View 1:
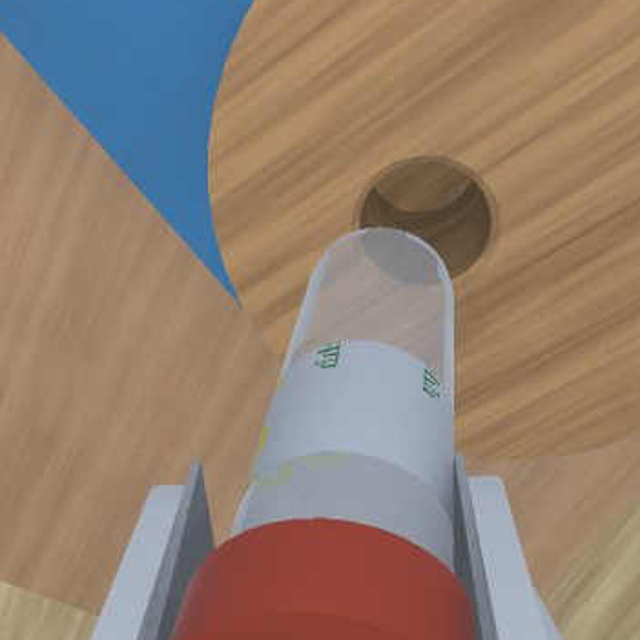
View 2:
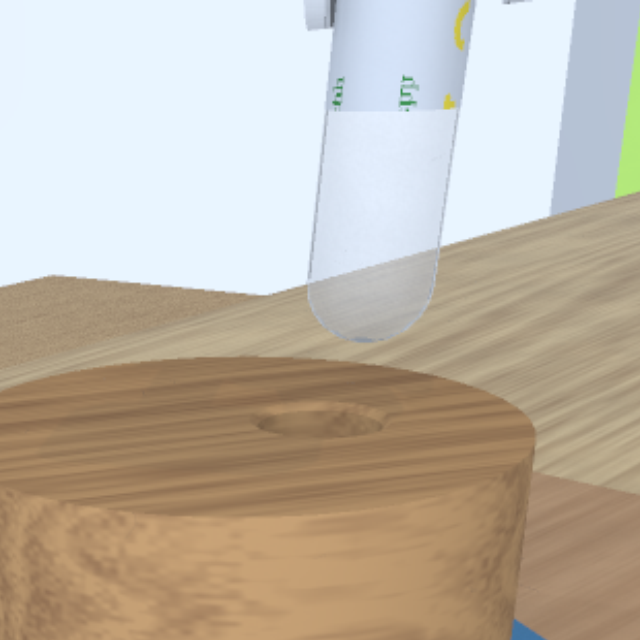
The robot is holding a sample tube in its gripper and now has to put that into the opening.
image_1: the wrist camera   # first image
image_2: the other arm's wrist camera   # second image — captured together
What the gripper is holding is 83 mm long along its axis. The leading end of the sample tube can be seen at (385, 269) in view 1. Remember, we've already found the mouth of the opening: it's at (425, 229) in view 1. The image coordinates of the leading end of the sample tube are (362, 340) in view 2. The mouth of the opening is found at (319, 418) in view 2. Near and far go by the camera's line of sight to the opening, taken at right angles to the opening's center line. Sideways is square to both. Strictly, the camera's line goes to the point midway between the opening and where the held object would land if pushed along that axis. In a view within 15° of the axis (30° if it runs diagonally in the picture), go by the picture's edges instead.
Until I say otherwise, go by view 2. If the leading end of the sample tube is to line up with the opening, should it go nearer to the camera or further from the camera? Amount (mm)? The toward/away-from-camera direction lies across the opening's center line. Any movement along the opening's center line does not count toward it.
0 mm
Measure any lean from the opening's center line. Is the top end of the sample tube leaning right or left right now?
Right
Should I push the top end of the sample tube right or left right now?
Left
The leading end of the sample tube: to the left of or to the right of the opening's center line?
right
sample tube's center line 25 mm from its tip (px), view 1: (372, 351)
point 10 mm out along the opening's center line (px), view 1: (426, 253)
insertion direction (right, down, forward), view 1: [0.03, -0.55, 0.84]
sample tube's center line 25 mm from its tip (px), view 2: (379, 202)
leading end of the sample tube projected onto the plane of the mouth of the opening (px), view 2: (357, 420)
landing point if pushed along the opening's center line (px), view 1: (386, 231)
